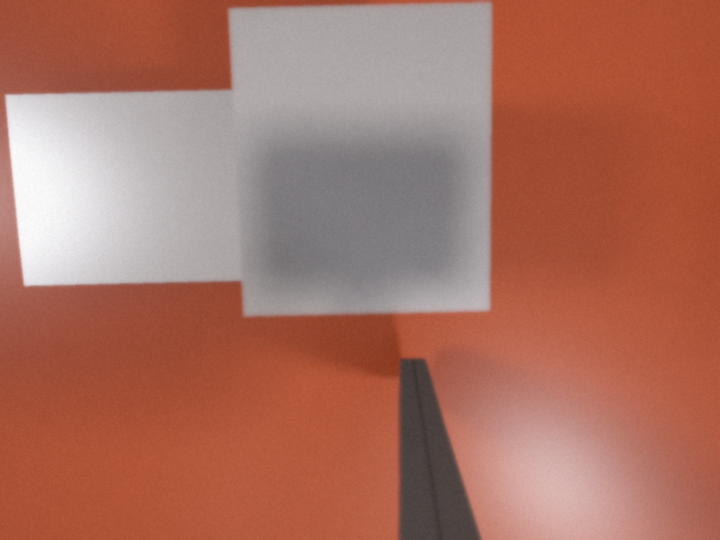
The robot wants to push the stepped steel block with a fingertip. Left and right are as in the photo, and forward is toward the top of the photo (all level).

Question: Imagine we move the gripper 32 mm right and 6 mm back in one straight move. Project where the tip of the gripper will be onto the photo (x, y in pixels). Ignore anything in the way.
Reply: (564, 406)

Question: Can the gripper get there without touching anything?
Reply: Yes.
